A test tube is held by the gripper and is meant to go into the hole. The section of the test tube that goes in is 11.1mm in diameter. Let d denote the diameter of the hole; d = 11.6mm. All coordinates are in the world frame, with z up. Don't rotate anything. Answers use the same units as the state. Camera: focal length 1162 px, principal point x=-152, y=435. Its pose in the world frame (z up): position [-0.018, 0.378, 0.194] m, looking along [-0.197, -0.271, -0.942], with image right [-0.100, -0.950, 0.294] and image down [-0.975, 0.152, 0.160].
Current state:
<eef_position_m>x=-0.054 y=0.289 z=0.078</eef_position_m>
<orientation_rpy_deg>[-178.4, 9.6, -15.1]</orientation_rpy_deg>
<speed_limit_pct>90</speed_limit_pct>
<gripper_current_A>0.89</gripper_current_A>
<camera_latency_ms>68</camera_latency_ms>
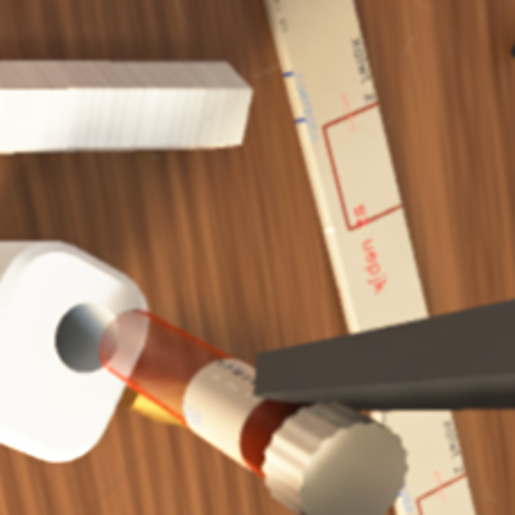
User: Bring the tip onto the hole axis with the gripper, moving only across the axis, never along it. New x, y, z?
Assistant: x=-0.053 y=0.294 z=0.078
